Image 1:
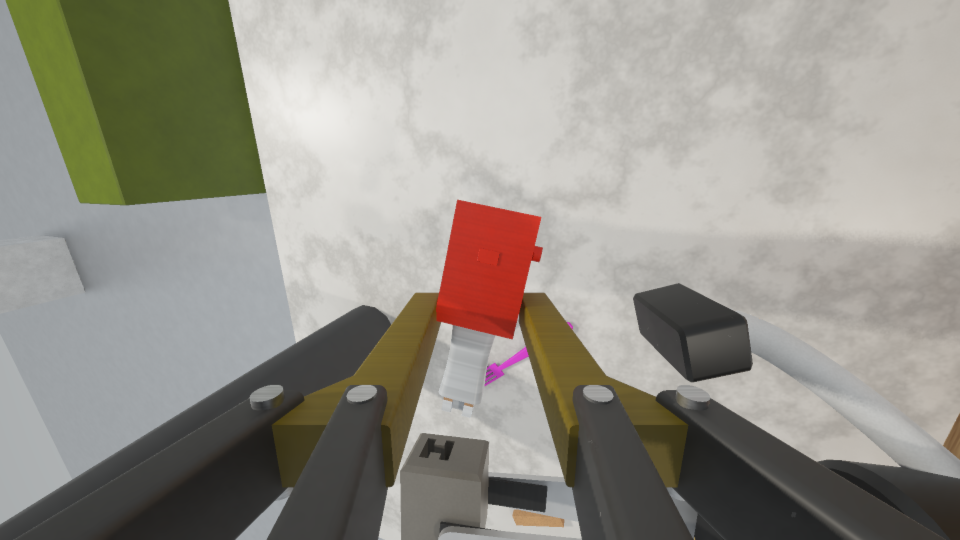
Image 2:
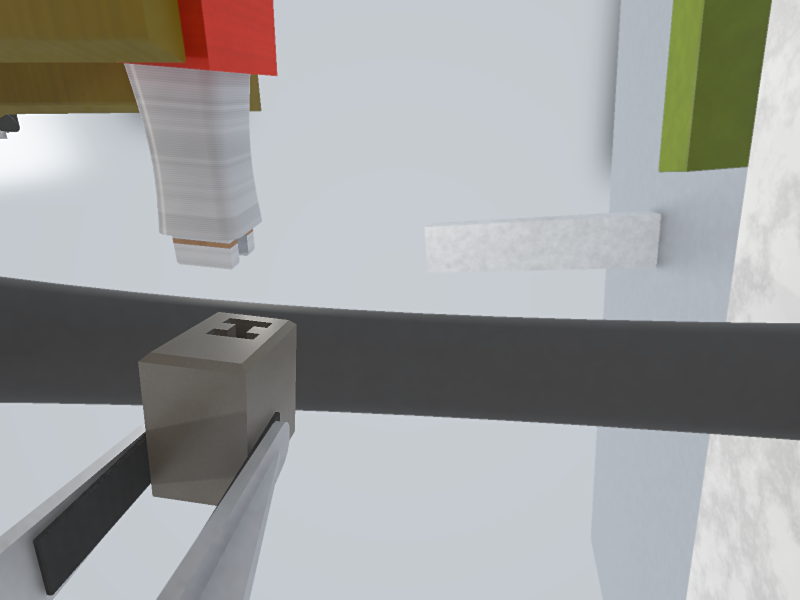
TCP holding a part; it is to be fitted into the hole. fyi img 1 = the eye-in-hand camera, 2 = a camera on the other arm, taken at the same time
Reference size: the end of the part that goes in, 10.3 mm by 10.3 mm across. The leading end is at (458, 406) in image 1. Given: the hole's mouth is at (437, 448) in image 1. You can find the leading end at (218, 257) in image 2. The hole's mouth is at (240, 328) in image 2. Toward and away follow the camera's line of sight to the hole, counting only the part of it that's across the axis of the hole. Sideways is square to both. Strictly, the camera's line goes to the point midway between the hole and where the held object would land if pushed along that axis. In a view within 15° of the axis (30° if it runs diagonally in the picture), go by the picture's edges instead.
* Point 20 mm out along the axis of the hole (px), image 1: (437, 397)
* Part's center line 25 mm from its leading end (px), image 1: (472, 339)
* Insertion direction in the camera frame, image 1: [-0.02, 0.99, 0.14]
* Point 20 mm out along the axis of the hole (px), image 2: (238, 238)
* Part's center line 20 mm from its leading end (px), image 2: (203, 147)
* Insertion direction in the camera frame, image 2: [-0.09, 0.95, 0.29]
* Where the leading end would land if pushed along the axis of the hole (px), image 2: (221, 341)
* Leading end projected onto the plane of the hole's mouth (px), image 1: (458, 451)

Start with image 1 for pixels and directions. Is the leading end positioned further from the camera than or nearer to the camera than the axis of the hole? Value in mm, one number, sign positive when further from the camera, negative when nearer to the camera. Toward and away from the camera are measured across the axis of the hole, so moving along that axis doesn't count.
-2

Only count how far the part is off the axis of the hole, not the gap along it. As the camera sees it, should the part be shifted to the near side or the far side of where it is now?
the far side

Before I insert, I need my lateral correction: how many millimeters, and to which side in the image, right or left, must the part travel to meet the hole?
7 mm, left

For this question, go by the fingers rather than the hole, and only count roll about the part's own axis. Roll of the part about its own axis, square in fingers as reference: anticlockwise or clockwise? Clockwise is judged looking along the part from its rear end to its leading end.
Clockwise

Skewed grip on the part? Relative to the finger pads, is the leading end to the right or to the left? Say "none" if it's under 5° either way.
Left

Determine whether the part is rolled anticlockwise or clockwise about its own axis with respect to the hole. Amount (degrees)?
Anticlockwise, 2°

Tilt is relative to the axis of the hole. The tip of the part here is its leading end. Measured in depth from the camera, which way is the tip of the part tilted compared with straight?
Away from the camera

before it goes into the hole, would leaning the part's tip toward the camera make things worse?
no

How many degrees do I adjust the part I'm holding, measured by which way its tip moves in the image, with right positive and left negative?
11°

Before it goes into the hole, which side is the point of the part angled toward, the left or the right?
It's angled toward the left.

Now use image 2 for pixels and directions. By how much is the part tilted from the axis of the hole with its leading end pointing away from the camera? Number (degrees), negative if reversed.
10

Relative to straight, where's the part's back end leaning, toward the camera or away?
It's leaning toward the camera.
